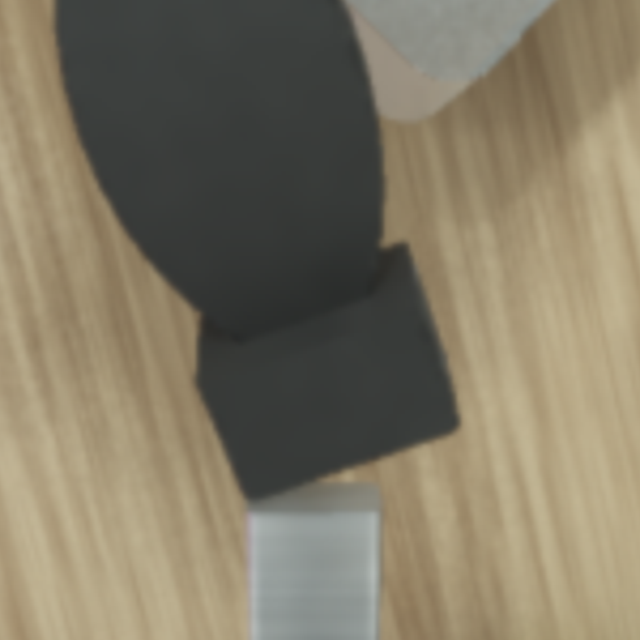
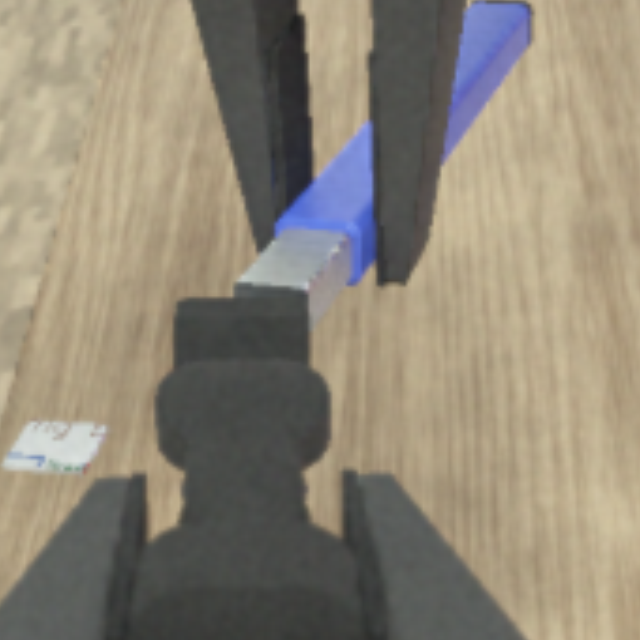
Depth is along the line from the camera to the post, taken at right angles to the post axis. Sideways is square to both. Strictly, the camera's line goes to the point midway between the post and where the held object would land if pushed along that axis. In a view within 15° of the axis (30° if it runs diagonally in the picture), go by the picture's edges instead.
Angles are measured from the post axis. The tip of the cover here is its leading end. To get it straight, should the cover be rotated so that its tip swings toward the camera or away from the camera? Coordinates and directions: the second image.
Toward the camera
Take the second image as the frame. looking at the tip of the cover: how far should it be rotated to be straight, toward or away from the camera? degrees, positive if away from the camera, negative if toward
-19°
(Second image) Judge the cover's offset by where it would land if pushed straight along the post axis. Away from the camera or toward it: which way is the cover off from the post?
away
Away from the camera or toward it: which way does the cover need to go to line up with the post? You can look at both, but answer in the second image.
toward
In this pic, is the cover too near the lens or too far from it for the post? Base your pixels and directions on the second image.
Too far
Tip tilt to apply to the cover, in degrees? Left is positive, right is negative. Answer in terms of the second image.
-10°
